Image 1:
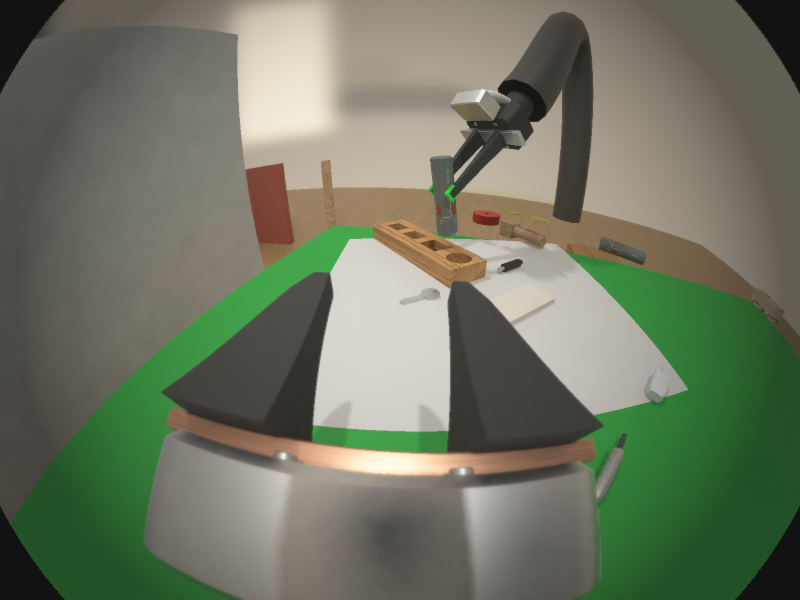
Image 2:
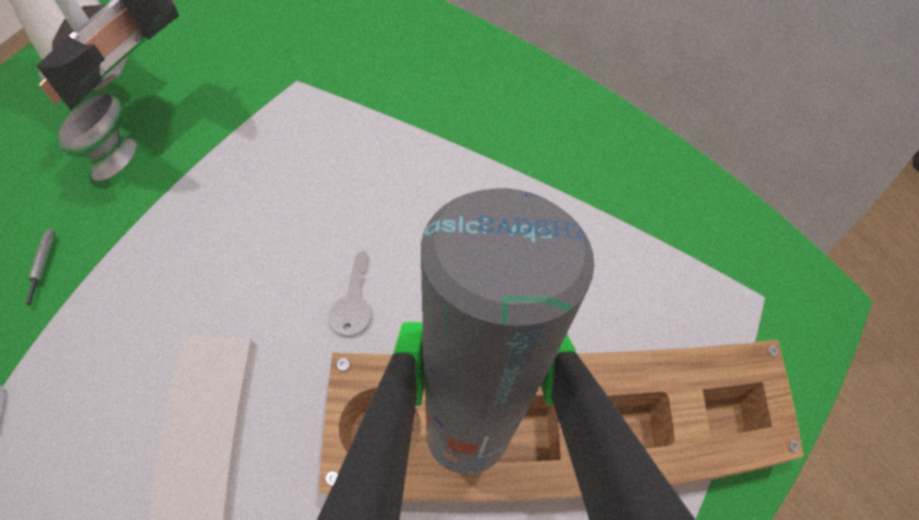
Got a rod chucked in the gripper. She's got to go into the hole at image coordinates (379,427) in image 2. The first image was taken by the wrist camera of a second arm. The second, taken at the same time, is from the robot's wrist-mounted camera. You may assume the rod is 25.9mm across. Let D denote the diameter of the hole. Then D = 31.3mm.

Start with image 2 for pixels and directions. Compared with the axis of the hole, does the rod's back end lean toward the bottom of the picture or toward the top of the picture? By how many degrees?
up, 6°
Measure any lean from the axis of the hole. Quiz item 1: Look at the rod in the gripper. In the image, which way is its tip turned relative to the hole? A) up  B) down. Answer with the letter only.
B
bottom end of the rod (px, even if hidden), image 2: [466, 437]
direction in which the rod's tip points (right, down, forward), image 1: [0.13, 0.83, 0.53]
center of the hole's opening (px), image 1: [458, 257]
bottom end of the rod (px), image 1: [447, 232]
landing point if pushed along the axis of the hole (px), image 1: [446, 248]
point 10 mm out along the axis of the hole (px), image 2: [374, 421]
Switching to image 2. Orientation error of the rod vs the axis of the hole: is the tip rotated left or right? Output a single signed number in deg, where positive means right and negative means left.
-3
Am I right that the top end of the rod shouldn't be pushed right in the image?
Yes
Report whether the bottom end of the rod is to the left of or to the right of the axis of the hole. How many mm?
right, 32 mm
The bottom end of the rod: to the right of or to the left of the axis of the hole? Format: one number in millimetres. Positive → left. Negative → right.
-32
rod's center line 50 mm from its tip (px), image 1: [444, 194]
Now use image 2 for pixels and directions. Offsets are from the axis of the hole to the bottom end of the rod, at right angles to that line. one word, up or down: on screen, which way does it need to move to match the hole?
up
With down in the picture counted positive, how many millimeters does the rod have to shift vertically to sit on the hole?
-7 mm
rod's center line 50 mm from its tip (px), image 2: [481, 374]
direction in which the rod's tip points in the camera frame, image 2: [-0.05, 0.63, 0.78]
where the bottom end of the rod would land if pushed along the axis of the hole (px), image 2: [465, 447]
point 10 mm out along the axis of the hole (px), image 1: [459, 250]
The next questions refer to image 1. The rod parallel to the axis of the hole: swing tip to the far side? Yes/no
no
